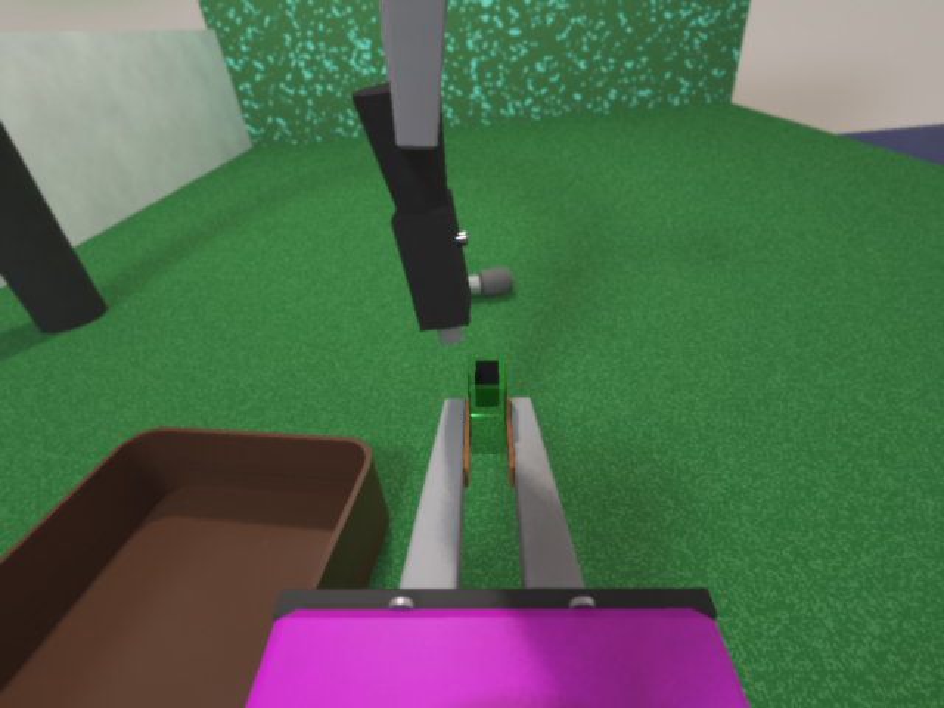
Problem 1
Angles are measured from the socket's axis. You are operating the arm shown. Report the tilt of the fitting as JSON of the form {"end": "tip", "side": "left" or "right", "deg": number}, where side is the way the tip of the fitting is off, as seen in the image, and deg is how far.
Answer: {"end": "tip", "side": "right", "deg": 8}
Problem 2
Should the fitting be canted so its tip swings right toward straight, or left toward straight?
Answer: Left
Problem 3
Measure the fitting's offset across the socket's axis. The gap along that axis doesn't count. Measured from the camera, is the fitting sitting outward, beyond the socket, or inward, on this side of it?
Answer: Outward
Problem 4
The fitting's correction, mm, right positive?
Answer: 9.9 mm
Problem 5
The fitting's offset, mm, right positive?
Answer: -9.9 mm
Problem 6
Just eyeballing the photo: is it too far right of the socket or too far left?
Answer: It's too far left.
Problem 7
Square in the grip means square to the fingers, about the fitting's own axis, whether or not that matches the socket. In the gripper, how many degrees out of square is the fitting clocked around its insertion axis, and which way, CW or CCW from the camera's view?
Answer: 12° CW
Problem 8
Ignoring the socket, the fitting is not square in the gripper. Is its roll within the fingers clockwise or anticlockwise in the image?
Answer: Clockwise
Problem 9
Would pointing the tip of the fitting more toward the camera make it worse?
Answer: No
